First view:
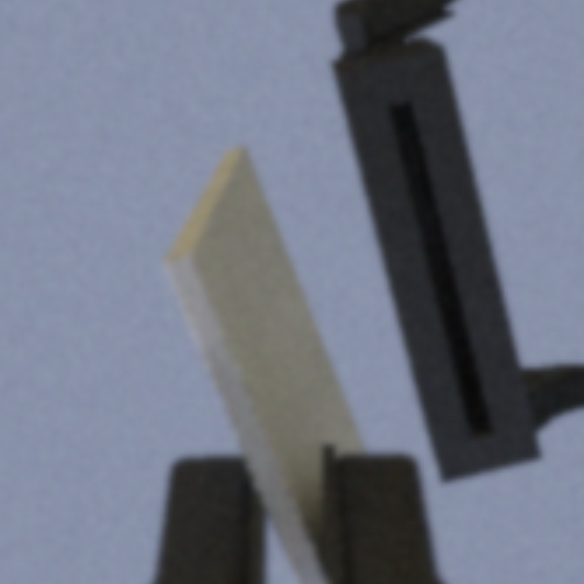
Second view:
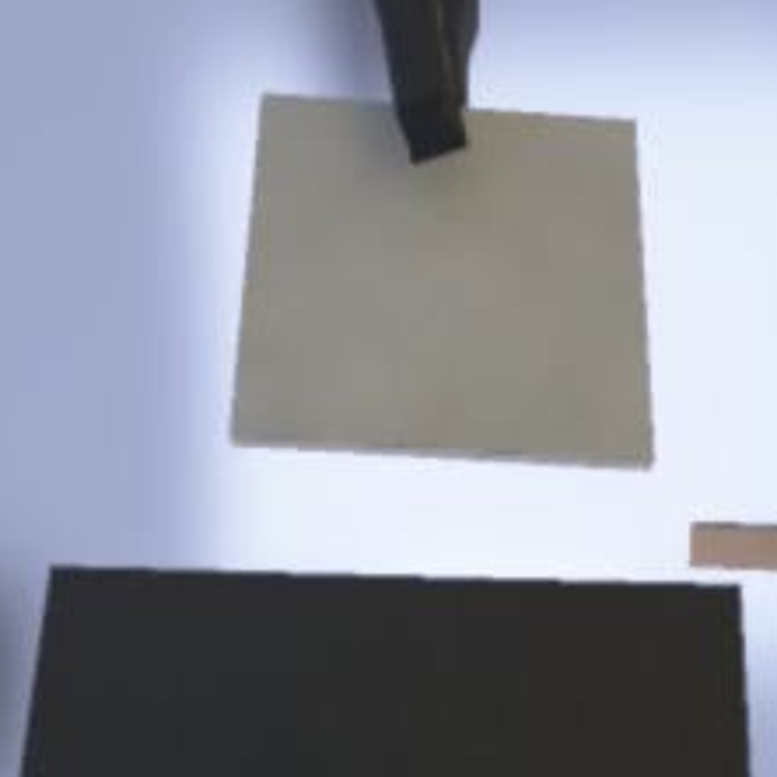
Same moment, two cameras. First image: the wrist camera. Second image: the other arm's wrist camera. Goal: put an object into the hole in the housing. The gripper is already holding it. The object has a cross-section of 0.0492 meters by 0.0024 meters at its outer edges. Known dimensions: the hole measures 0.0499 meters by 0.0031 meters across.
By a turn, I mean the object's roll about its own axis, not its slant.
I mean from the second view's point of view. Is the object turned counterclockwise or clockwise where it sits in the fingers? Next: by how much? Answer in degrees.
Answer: clockwise, 20°
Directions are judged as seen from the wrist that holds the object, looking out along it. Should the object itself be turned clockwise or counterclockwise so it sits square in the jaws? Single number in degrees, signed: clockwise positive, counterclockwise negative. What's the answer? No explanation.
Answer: 20
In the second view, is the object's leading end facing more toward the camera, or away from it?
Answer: toward
